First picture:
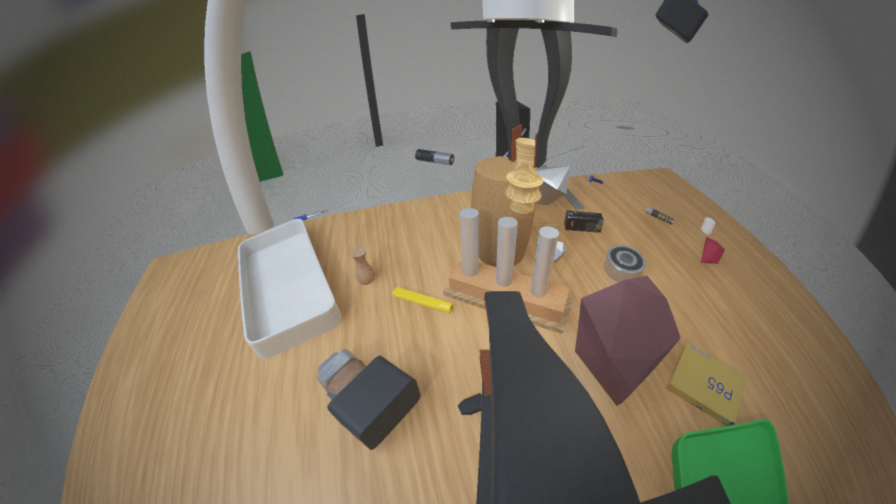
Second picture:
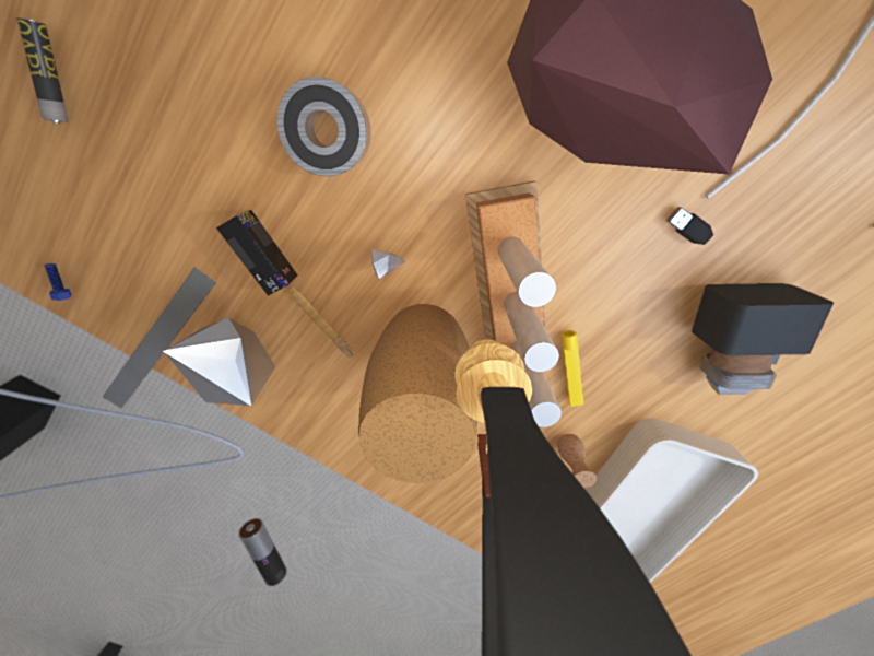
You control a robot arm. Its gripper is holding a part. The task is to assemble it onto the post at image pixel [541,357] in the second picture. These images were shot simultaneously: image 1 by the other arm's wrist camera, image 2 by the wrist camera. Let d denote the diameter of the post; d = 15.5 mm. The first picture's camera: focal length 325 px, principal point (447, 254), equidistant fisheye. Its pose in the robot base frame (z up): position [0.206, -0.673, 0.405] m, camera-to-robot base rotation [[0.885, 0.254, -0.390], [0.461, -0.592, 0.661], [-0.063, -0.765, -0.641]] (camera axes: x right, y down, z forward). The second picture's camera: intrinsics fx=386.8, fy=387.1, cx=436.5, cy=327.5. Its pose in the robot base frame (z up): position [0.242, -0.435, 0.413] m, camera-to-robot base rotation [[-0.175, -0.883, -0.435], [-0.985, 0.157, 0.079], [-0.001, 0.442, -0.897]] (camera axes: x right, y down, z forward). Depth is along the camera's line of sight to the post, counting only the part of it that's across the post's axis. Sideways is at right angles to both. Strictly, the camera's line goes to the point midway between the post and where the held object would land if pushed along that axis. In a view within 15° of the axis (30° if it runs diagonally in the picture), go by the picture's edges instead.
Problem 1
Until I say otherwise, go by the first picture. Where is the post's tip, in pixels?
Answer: (507, 222)
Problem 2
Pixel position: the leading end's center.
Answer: (521, 207)
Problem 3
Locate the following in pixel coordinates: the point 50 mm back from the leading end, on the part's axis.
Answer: (527, 153)
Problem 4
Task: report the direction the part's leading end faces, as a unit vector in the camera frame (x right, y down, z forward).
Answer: [0.04, 0.76, 0.65]
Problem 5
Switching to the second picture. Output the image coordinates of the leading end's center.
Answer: (486, 359)
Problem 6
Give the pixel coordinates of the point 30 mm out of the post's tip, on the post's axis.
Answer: (560, 396)
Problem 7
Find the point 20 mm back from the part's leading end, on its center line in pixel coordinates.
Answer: (491, 382)
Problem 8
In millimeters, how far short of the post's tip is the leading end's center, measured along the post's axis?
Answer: 0 mm
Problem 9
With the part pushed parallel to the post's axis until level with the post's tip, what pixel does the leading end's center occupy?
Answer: (486, 358)
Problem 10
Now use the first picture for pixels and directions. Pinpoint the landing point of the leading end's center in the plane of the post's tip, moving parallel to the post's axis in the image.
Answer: (521, 207)
